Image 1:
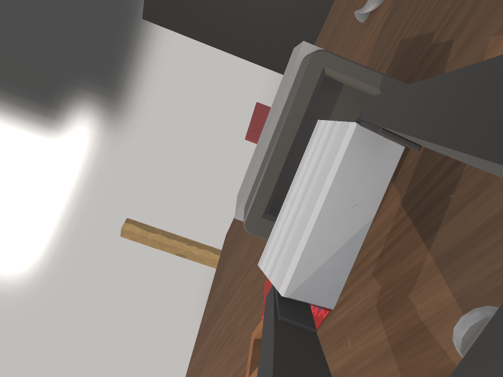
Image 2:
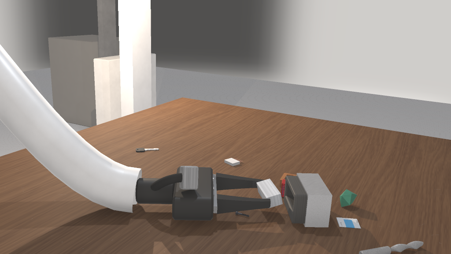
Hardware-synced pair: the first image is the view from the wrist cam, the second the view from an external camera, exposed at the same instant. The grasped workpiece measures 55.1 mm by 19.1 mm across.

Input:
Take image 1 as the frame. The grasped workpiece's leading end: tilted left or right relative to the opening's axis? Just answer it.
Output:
left
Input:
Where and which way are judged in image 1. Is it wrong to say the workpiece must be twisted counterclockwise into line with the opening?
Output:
No
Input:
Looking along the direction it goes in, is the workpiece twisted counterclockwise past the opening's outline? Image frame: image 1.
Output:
No.
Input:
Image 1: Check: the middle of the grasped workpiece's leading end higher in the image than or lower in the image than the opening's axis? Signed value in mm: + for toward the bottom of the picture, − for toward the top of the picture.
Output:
11.7
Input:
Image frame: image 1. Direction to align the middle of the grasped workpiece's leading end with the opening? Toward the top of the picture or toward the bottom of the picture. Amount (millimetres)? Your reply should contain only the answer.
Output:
up, 11.7 mm
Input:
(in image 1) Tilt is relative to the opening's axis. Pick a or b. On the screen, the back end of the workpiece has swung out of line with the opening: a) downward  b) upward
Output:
b
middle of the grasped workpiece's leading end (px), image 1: (309, 202)
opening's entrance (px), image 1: (323, 159)
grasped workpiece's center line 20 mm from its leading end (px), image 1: (337, 217)
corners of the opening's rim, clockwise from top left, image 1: (326, 73), (385, 97), (321, 234), (267, 215)
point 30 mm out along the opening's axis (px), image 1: (341, 177)
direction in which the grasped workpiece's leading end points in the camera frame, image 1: [-0.29, -0.20, 0.93]
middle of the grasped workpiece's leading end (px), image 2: (276, 190)
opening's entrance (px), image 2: (289, 196)
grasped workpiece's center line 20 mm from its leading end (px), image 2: (264, 194)
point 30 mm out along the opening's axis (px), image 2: (270, 196)
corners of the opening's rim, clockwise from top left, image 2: (286, 182), (293, 198), (292, 212), (285, 195)
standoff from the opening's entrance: 19.4 mm
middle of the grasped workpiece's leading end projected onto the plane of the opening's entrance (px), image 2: (287, 191)
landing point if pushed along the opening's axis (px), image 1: (302, 187)
